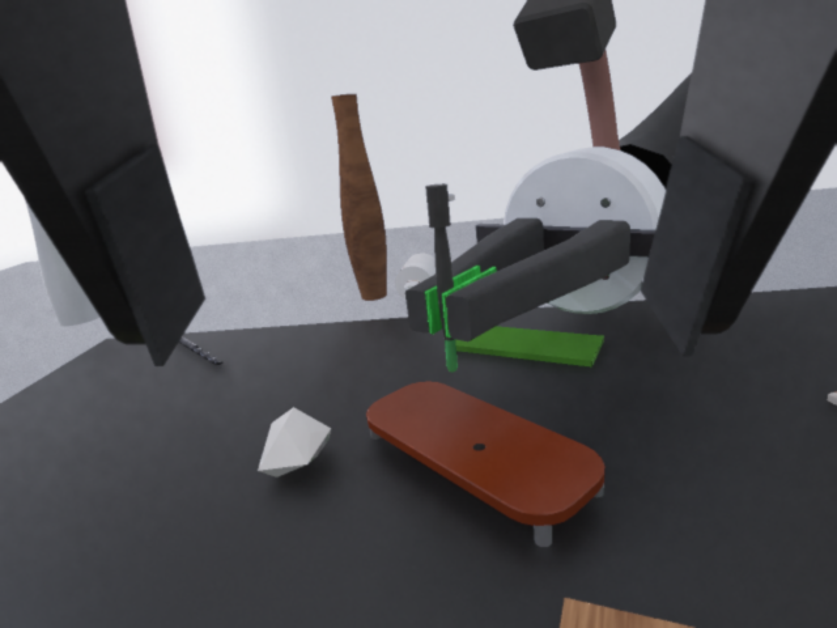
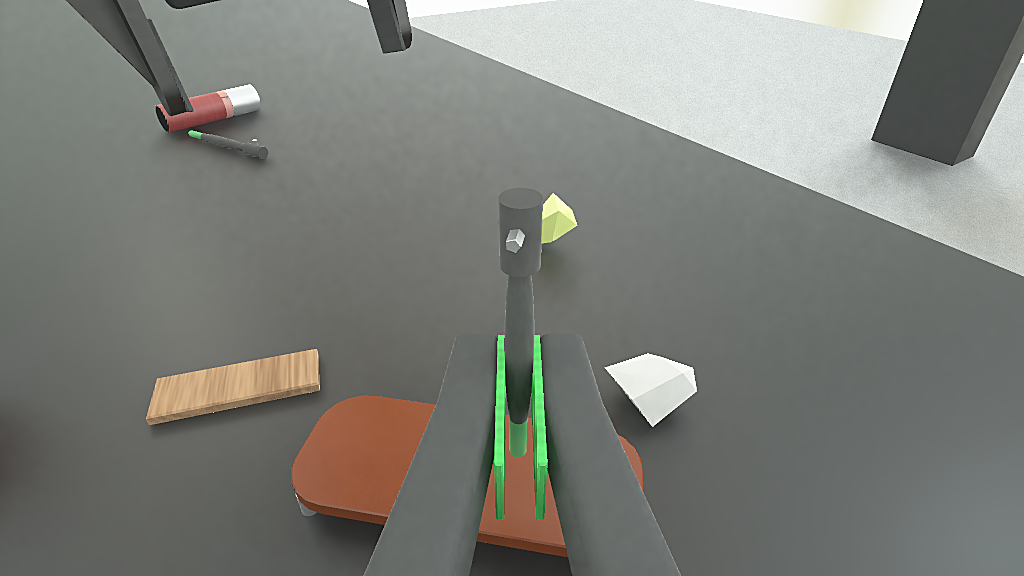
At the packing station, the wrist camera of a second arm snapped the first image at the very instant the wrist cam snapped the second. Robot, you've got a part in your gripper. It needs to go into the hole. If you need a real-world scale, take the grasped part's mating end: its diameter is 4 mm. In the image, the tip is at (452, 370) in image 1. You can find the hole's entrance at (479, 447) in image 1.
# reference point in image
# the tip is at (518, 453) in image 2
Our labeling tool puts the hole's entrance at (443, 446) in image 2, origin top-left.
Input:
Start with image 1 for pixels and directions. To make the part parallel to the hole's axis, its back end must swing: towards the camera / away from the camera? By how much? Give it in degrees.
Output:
1 deg towards
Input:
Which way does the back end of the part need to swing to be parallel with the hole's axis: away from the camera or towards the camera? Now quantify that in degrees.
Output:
1 deg towards
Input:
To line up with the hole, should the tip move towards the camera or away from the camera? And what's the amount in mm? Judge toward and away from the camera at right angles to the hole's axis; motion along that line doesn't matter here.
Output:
25 mm towards
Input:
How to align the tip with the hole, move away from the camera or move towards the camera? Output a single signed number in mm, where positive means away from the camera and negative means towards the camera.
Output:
-25
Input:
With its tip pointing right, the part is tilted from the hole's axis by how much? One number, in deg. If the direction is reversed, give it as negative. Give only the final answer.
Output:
-1
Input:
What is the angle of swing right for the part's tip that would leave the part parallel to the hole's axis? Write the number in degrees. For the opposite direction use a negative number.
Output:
1
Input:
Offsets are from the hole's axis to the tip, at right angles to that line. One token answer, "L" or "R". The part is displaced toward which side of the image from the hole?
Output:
L
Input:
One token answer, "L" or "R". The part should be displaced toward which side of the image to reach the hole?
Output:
R
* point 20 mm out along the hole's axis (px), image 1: (474, 395)
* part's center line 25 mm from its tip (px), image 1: (447, 307)
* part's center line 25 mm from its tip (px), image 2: (518, 379)
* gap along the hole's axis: 17 mm
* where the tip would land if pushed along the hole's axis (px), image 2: (517, 496)
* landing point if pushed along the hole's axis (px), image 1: (456, 409)
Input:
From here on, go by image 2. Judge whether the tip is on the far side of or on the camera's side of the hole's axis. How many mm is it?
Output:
18 mm to the camera's side
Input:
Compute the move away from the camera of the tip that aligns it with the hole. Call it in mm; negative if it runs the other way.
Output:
18
